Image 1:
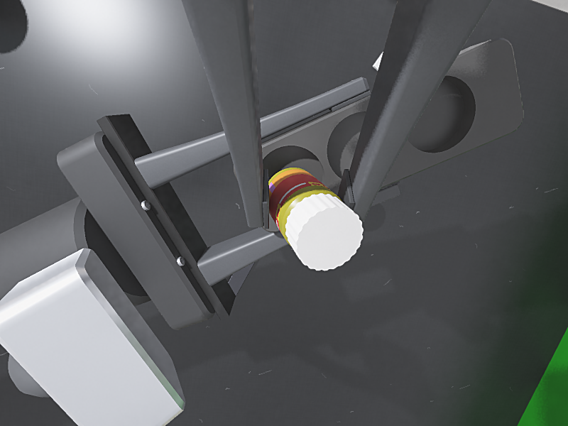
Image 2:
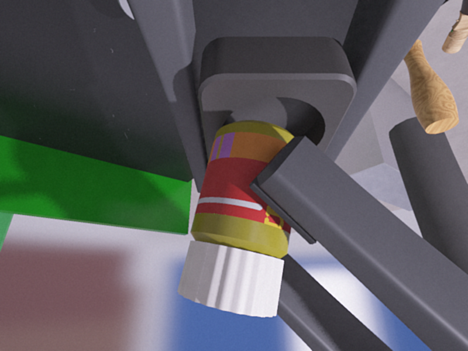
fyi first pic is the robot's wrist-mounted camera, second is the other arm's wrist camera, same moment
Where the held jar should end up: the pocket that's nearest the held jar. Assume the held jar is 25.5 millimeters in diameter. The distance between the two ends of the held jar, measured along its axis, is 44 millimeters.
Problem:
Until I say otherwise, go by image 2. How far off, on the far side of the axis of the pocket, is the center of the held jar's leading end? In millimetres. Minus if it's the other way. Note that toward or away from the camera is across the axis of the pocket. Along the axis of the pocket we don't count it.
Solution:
-3

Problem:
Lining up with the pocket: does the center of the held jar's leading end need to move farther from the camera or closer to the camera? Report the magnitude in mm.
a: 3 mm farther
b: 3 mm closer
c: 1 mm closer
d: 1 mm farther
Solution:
a

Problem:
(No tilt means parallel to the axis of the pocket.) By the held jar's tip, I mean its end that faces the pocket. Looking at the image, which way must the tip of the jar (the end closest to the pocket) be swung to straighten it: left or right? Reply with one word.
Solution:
left

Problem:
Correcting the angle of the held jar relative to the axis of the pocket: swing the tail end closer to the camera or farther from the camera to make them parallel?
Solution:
closer

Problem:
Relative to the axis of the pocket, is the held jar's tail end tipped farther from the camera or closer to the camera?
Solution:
farther
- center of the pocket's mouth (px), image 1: x=290, y=180
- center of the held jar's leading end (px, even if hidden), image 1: x=289, y=193
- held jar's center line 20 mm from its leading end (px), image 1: x=305, y=210
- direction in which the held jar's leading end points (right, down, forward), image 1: [-0.29, -0.41, 0.86]
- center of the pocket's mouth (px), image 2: x=271, y=137
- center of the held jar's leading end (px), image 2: x=258, y=140
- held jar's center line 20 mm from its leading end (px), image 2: x=245, y=204
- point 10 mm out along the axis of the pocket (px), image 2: x=274, y=163
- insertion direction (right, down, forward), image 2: [0.00, -0.86, 0.50]
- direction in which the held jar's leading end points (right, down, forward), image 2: [0.21, -0.93, 0.31]
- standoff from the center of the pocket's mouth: 3 mm
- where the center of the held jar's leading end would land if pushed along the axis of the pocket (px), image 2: x=258, y=131
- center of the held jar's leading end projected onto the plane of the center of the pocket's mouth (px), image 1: x=289, y=191

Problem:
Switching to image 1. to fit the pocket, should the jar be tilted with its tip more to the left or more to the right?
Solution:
right

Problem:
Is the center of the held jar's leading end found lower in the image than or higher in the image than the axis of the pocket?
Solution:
lower

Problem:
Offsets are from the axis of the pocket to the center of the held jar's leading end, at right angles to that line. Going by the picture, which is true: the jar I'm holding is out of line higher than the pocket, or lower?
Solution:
lower
